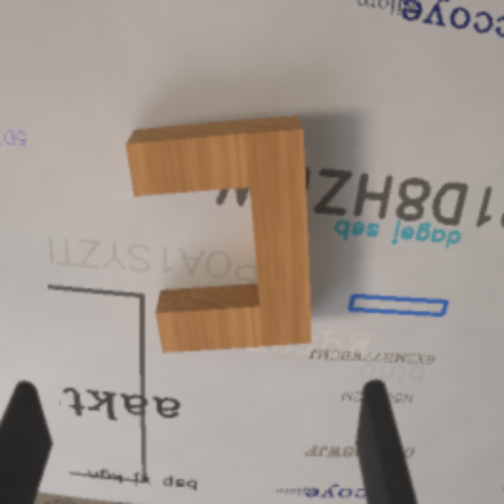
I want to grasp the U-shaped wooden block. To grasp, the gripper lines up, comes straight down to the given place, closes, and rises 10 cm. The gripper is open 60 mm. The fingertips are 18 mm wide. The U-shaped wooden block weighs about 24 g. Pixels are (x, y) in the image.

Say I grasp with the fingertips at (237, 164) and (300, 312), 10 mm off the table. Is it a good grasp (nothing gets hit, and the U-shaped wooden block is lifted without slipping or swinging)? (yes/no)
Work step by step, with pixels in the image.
Way in: a finger hits the U-shaped wooden block at (210, 169).
Answer: no
